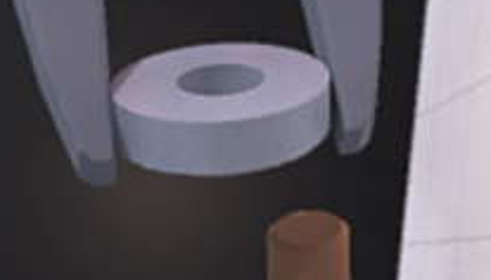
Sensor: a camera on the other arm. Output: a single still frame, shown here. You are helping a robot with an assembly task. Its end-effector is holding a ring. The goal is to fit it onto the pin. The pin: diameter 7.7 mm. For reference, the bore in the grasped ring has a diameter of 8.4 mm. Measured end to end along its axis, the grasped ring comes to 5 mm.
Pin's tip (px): (308, 226)
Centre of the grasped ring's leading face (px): (222, 129)
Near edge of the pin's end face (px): (309, 244)
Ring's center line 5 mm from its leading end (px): (221, 79)
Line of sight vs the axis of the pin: 62.2°
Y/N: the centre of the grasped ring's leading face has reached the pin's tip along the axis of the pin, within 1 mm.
No
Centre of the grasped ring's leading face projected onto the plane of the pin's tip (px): (225, 213)
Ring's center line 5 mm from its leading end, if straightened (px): (221, 79)
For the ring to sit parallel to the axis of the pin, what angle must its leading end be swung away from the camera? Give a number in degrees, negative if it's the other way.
0.3
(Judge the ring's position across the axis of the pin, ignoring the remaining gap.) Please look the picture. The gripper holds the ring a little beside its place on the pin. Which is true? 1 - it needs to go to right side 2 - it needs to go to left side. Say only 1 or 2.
1
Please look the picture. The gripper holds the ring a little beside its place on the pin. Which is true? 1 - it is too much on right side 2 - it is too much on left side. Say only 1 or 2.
2
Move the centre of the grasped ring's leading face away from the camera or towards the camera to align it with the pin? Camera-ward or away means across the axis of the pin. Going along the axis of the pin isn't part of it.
Towards
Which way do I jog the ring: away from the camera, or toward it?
toward
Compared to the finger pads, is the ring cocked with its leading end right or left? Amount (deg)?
0.0°
